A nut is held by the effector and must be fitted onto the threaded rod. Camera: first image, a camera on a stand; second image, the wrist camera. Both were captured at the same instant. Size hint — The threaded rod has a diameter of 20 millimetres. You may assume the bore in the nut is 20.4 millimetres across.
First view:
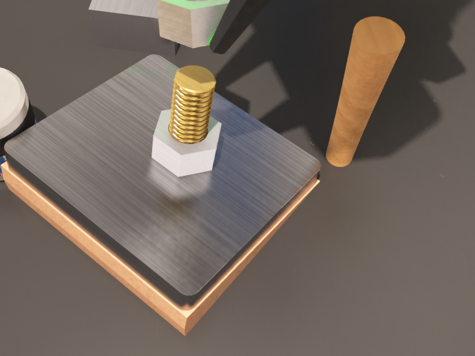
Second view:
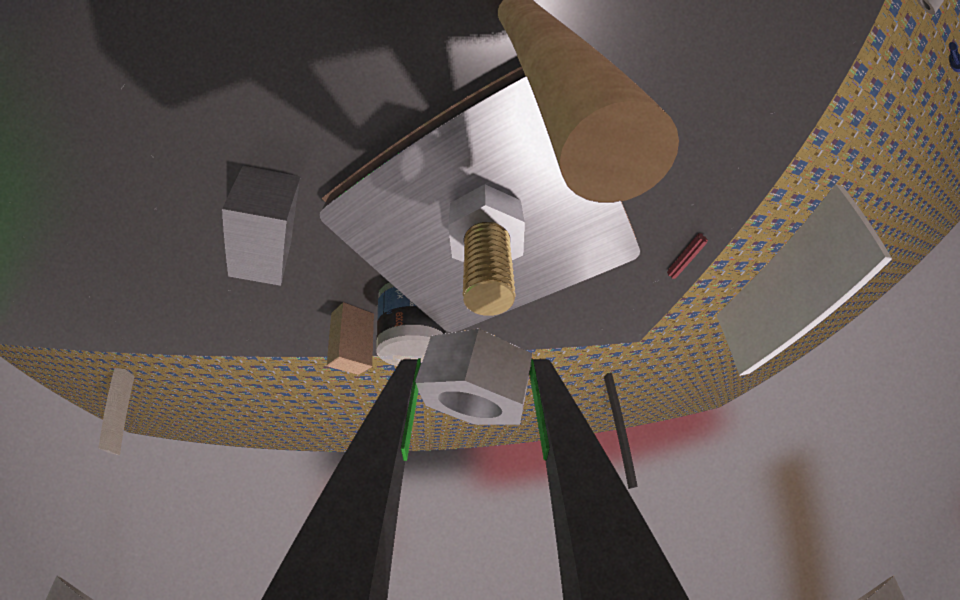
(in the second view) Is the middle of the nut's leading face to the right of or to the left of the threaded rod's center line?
left
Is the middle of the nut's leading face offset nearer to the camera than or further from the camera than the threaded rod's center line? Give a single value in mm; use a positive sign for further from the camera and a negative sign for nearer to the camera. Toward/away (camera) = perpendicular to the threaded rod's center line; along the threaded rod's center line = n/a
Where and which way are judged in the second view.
0
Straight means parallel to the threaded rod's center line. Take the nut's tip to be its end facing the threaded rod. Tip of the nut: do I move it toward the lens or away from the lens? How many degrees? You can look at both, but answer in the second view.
Away from the lens, 5°
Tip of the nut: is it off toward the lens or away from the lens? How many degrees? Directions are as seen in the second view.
Toward the lens, 5°
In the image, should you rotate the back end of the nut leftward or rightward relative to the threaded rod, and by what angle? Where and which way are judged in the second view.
Rightward, 13°
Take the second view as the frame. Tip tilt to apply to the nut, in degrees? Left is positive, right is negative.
+13°
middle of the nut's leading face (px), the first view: (200, 29)
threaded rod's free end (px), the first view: (195, 77)
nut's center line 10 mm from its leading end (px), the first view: (199, 7)
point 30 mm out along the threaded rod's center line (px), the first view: (202, 24)
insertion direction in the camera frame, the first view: [-0.16, 0.64, 0.75]
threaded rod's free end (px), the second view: (489, 300)
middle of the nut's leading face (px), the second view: (482, 358)
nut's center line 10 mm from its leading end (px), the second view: (475, 385)
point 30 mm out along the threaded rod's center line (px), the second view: (491, 370)
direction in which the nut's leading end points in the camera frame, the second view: [0.23, -0.79, 0.57]
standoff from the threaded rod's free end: 26 mm
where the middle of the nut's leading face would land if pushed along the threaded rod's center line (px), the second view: (481, 299)
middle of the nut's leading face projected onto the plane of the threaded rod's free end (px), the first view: (194, 73)
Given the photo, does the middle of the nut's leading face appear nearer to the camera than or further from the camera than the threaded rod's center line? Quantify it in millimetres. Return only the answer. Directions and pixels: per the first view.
3 mm further
